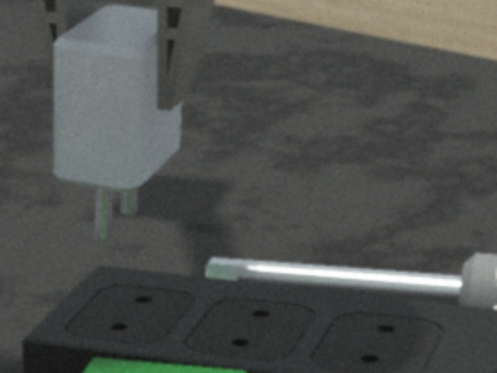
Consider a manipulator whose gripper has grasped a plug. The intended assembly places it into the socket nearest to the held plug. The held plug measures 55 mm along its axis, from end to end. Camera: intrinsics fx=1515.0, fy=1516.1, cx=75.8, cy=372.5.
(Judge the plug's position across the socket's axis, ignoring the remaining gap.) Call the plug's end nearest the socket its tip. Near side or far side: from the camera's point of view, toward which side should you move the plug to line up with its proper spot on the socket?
Far side
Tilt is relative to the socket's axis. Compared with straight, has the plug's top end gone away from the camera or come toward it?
Toward
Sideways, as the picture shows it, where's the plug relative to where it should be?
Too far left
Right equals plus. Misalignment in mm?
-3.1 mm
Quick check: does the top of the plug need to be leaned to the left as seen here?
Yes.
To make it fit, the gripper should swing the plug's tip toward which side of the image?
Right
